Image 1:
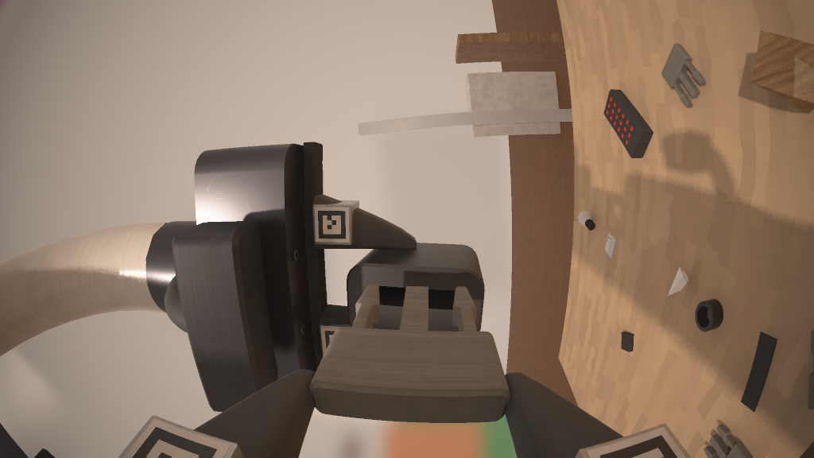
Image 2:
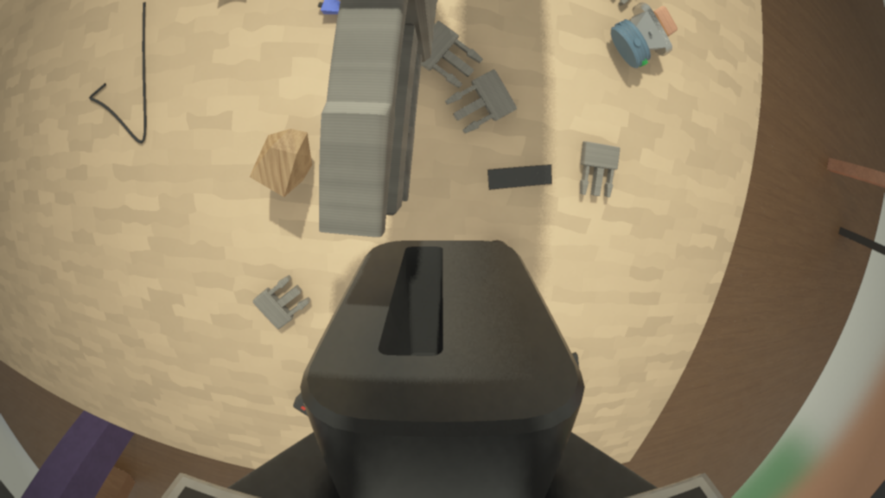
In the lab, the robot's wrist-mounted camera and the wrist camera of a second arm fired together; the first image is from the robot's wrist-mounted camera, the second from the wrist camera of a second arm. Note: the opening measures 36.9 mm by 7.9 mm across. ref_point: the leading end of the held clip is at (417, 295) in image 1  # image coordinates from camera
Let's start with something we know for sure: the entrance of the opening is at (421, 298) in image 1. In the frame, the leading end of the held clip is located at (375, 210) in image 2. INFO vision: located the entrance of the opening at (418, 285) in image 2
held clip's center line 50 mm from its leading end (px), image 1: (408, 407)
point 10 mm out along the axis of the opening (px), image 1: (418, 309)
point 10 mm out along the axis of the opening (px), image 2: (417, 226)
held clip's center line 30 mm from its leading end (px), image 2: (394, 17)
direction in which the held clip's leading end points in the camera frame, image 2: [-0.10, 0.96, 0.26]
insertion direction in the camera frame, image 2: [0.00, 0.94, 0.35]
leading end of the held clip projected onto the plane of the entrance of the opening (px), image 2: (380, 285)
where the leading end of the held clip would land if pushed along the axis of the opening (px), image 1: (421, 282)
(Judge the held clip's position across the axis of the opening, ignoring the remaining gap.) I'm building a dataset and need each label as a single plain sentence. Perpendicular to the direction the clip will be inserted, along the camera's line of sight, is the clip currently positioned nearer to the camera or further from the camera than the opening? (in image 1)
It is positioned nearer to the camera.
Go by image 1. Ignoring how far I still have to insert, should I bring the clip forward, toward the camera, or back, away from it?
I should bring it back.
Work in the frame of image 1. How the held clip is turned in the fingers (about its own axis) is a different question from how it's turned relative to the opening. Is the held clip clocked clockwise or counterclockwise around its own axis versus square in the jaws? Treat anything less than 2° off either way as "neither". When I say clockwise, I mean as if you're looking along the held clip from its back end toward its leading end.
neither
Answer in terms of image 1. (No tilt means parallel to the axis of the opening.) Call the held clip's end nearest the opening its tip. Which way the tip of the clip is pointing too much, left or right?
It points too much to the left.
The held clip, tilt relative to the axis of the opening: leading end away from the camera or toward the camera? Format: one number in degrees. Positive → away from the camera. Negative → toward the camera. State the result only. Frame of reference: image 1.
-4
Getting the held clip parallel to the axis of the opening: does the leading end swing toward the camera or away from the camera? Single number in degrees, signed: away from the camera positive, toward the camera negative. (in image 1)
4
